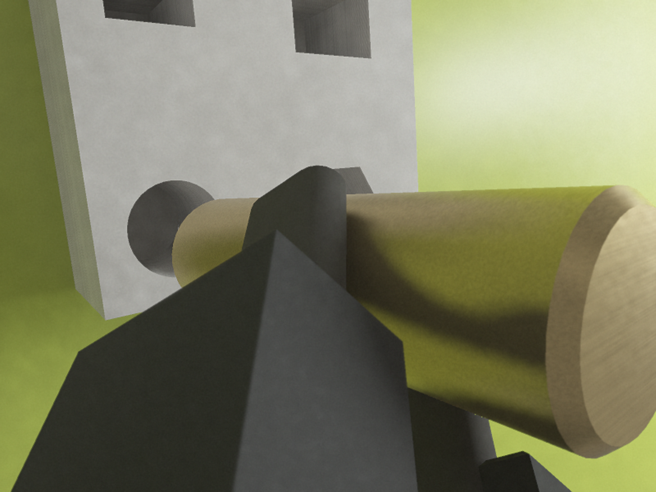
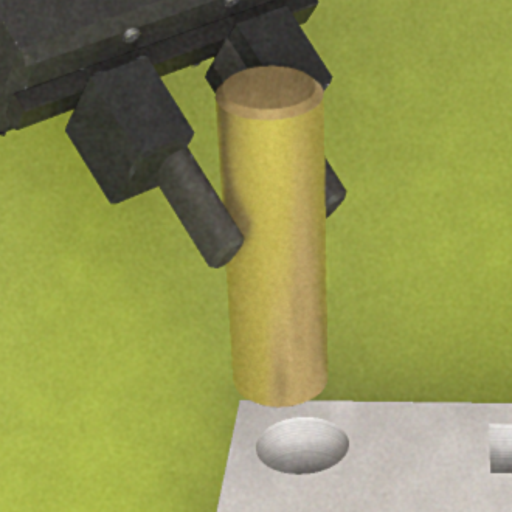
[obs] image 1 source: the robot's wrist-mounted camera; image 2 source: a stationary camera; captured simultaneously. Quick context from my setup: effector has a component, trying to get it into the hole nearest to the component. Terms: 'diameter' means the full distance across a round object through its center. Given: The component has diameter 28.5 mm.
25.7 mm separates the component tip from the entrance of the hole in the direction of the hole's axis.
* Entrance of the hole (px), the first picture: (178, 229)
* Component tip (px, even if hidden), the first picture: (223, 253)
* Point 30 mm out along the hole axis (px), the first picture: (218, 237)
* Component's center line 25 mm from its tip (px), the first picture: (272, 262)
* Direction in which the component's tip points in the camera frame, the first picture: [-0.61, -0.06, 0.79]
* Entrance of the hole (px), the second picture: (302, 445)
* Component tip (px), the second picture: (280, 382)
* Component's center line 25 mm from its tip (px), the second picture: (278, 313)
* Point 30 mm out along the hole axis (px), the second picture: (297, 365)
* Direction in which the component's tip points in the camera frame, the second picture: [0.01, 0.78, 0.63]
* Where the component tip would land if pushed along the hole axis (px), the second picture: (285, 450)
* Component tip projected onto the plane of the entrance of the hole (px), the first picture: (188, 244)
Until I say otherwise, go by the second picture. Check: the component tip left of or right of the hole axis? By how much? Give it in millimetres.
5 mm left
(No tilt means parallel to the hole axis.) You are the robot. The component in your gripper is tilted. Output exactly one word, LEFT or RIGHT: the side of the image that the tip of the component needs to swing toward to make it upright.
RIGHT
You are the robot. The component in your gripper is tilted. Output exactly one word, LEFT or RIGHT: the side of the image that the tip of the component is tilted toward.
LEFT
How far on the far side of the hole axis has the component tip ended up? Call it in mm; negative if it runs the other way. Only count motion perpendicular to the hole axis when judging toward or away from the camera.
-2
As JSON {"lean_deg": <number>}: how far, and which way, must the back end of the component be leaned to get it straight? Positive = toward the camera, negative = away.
{"lean_deg": -2}
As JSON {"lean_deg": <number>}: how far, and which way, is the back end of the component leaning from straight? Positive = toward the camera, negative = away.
{"lean_deg": 2}
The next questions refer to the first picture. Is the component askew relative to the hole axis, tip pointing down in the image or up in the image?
Down
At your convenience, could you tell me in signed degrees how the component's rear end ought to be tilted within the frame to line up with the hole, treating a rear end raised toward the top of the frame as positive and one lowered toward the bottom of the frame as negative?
-2°
